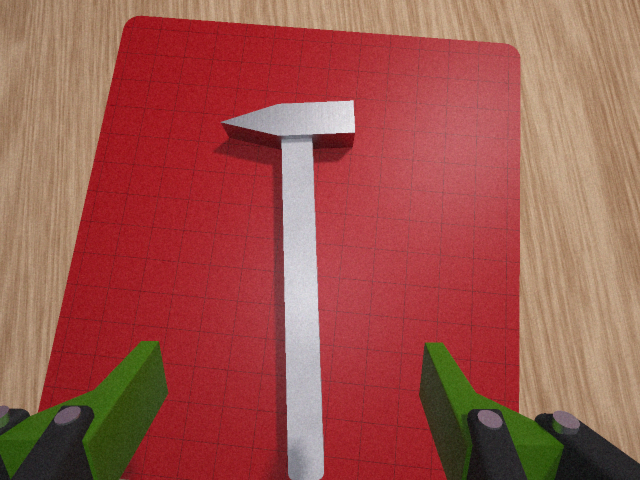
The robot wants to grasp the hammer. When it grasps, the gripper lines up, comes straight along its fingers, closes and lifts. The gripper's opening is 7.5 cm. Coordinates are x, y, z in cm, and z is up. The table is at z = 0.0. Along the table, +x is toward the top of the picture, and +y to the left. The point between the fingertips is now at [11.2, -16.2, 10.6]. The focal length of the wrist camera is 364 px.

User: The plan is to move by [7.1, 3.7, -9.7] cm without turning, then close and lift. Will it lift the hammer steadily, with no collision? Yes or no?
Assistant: No

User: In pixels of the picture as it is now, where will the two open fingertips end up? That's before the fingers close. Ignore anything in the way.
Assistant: [182, 214] and [309, 214]

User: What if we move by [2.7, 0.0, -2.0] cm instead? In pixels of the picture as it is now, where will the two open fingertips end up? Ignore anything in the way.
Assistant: [194, 279] and [403, 280]

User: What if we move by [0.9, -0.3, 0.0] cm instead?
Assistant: [174, 335] and [428, 337]

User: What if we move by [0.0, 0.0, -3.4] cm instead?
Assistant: [203, 353] and [398, 354]

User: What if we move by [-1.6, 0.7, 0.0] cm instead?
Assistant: [135, 428] and [399, 430]

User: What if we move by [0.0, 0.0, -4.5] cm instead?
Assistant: [211, 349] and [393, 350]
